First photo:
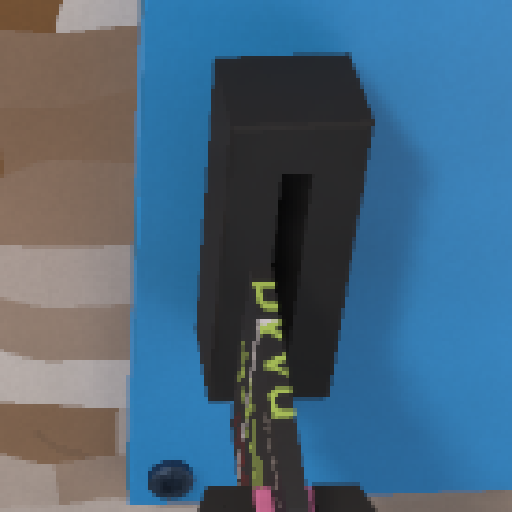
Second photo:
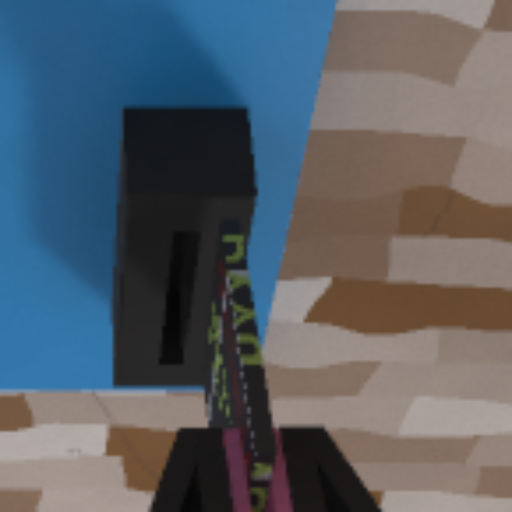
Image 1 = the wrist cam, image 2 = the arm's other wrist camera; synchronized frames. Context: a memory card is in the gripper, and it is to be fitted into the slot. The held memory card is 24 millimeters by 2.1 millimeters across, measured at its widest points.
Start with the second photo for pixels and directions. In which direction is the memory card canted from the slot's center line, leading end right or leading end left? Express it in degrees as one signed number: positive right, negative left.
-2.2

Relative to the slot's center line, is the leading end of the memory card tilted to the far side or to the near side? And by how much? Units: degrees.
far side, 5.3°

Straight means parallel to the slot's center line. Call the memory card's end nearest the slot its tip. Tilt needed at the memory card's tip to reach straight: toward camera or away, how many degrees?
Toward, 5.3°

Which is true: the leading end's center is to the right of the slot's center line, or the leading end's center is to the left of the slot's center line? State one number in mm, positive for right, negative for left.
4.7

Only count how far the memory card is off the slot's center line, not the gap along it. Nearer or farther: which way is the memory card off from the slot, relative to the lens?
Nearer

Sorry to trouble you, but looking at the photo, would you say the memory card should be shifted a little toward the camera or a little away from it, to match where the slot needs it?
away
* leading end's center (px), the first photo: (249, 348)
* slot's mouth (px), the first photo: (284, 275)
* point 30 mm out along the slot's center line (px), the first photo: (333, 472)
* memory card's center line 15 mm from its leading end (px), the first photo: (263, 453)
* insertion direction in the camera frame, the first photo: [-0.04, -0.73, 0.68]
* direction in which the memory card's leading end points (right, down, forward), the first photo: [-0.02, -0.79, 0.61]
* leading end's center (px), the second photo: (219, 298)
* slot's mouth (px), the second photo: (179, 301)
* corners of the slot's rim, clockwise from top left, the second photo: (173, 230), (201, 230), (183, 364), (159, 364)
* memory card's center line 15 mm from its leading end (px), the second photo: (233, 397)
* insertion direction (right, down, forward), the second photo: [0.01, -0.85, 0.53]
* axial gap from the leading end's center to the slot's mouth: 4.4 mm
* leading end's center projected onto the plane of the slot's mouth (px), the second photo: (217, 268)
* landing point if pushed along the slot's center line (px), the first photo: (243, 322)

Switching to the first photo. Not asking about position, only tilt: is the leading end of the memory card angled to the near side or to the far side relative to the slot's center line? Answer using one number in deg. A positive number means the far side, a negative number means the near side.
-5.0

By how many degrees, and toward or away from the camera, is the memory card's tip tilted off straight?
5.0 degrees, toward the camera.
